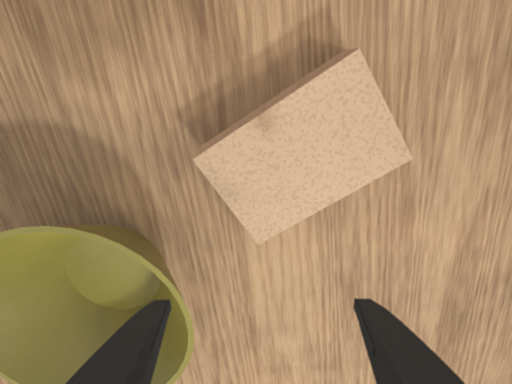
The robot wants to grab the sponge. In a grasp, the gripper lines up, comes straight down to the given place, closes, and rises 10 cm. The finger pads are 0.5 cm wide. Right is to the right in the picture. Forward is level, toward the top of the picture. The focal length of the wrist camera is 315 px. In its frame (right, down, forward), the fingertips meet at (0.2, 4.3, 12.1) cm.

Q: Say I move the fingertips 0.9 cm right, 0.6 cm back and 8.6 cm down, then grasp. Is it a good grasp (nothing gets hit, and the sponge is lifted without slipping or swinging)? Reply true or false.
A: false
